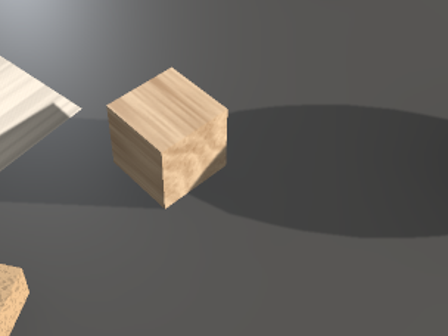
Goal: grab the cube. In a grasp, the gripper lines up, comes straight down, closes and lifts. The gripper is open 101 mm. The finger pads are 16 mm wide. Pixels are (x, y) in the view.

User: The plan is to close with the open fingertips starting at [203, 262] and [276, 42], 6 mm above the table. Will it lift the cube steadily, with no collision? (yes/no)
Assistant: no
